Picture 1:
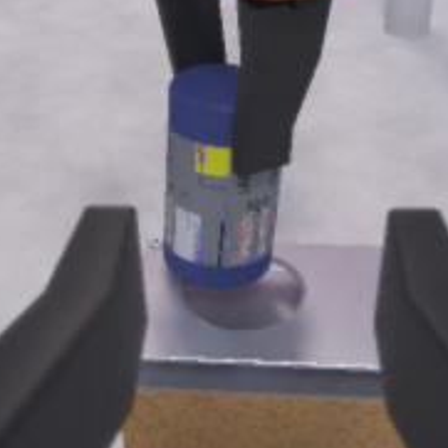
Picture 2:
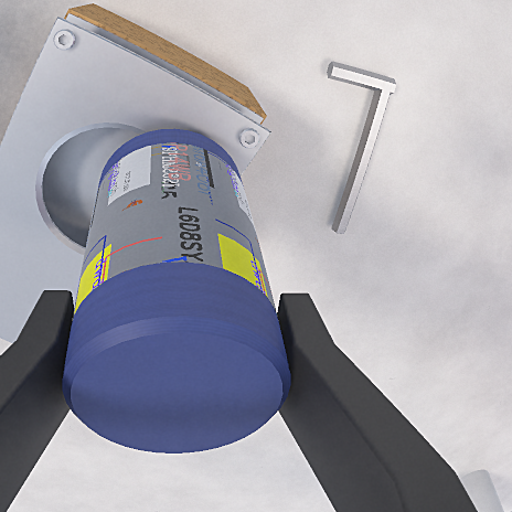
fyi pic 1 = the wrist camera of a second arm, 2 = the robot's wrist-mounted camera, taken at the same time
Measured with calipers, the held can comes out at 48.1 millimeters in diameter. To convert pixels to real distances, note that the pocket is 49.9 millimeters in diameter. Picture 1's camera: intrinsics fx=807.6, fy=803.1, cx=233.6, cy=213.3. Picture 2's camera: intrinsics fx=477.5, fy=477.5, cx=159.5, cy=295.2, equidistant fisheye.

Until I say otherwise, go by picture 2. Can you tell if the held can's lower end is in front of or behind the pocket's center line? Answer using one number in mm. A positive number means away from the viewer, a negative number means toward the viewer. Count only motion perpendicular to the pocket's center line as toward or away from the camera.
-7
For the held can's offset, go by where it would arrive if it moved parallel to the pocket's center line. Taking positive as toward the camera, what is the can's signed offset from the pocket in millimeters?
+7 mm
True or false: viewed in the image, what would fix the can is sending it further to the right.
False
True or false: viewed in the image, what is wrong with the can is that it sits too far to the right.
True
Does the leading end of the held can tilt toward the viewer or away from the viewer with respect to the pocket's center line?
toward
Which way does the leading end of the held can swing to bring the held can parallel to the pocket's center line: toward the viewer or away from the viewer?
away
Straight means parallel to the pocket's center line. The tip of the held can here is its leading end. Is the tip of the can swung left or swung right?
It's swung left.
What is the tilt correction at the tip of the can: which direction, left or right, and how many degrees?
Right, 3°
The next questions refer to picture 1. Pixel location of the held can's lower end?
(217, 259)
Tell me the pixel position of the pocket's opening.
(243, 289)
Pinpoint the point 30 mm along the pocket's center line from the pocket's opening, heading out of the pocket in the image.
(243, 233)
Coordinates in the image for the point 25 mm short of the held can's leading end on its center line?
(220, 211)
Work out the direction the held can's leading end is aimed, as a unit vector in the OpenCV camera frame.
[-0.07, 0.86, 0.51]
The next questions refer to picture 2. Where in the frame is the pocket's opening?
(110, 196)
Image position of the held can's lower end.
(170, 191)
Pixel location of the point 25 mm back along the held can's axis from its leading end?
(171, 234)
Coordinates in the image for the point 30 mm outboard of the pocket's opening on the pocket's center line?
(97, 239)
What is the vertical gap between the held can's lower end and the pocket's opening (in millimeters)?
3
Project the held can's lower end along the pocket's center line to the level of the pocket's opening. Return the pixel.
(170, 188)
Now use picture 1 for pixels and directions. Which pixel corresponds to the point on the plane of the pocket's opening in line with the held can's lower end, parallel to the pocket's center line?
(217, 264)
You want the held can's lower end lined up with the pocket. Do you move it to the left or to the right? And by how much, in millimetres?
12 mm right
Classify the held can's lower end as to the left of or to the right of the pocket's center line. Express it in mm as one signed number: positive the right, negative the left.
-12
